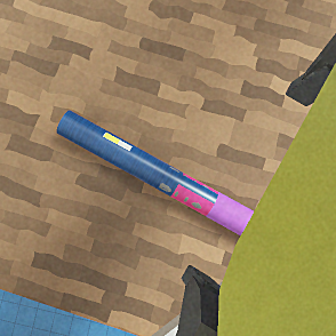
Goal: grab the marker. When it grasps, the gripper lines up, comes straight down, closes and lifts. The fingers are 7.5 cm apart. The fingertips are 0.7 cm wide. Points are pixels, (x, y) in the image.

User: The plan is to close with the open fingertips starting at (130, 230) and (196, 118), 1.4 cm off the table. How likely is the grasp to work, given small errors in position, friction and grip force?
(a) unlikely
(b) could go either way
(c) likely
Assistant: a
